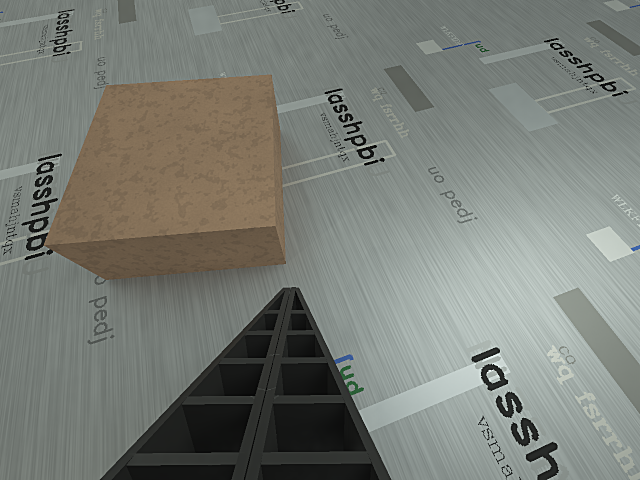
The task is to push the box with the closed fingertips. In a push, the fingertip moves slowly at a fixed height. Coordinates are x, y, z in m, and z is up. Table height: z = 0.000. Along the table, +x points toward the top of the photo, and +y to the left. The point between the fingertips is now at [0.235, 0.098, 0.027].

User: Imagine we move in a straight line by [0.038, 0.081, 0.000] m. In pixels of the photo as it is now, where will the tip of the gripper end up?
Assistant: [92, 212]

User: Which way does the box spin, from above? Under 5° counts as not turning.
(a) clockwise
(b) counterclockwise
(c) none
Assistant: a
